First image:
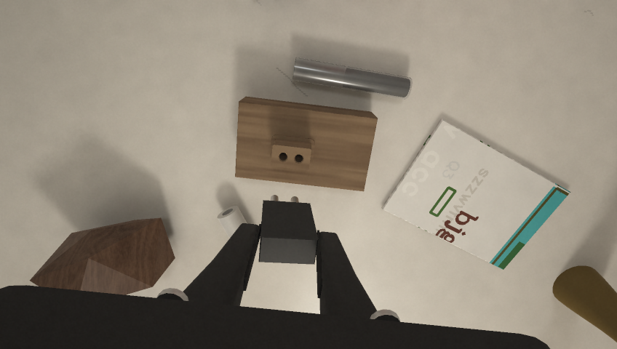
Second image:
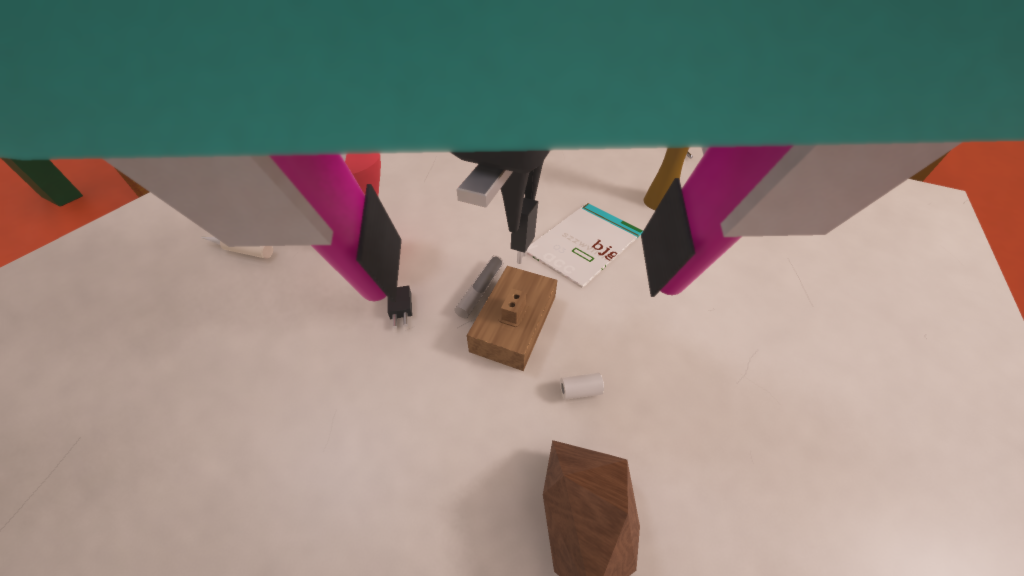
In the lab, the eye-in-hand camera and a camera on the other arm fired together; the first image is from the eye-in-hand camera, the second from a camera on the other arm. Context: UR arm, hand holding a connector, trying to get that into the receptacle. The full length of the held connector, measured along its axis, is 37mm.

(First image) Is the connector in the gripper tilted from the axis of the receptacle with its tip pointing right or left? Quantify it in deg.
left, 6 degrees
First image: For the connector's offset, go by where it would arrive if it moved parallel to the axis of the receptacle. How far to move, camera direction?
4.5 mm toward the camera.
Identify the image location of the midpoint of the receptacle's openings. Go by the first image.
(290, 157)
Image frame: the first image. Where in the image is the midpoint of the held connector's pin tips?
(284, 199)
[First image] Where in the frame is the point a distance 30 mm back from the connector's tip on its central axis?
(287, 239)
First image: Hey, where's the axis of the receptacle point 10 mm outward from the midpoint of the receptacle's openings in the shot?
(289, 163)
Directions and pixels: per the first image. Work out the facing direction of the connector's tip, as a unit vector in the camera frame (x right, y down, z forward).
[-0.10, -0.36, 0.93]
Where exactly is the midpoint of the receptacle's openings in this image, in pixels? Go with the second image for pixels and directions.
(514, 300)
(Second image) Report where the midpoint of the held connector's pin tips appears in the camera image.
(521, 258)
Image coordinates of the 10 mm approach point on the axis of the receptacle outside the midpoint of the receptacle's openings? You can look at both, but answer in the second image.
(514, 290)
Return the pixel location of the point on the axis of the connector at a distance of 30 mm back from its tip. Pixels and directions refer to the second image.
(524, 216)
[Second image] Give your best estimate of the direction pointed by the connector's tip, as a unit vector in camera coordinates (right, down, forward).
[-0.05, 0.74, 0.68]
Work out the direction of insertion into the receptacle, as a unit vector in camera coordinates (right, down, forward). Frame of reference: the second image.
[-0.01, 0.67, 0.74]
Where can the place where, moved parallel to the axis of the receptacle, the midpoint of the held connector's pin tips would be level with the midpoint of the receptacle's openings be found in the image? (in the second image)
(520, 302)
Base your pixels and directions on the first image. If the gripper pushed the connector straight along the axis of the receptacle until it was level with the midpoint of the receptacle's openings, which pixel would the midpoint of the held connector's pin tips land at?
(290, 166)
